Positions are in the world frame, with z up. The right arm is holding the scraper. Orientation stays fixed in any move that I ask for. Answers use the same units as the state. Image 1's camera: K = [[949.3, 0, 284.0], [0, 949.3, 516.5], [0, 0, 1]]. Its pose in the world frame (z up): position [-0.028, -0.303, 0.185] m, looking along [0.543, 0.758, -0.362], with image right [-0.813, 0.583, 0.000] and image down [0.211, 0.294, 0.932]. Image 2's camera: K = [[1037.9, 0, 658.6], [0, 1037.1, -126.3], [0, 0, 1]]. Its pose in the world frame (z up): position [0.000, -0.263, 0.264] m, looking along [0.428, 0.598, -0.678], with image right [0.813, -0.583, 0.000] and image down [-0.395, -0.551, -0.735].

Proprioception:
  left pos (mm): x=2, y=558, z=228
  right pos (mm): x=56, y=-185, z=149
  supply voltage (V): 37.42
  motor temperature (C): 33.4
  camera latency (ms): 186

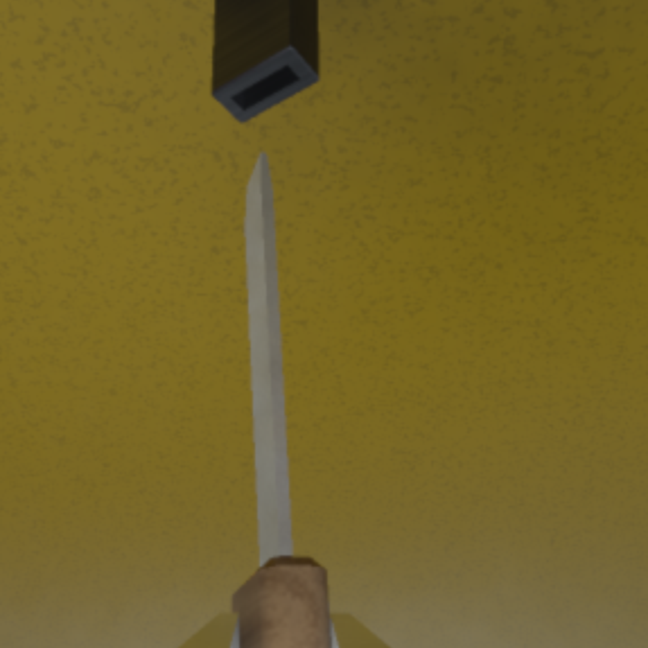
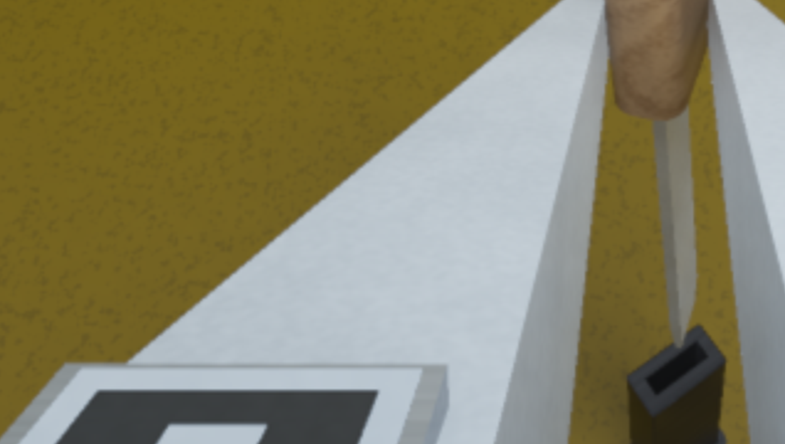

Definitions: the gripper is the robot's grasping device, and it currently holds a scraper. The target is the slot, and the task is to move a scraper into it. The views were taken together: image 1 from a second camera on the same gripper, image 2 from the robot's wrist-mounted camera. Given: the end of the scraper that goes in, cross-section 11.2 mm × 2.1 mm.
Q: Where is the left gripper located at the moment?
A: x=2, y=558, z=228

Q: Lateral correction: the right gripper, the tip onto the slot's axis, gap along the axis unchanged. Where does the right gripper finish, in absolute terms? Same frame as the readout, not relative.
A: x=54, y=-185, z=149

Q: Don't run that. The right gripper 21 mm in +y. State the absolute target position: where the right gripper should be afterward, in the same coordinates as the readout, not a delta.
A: x=56, y=-164, z=149
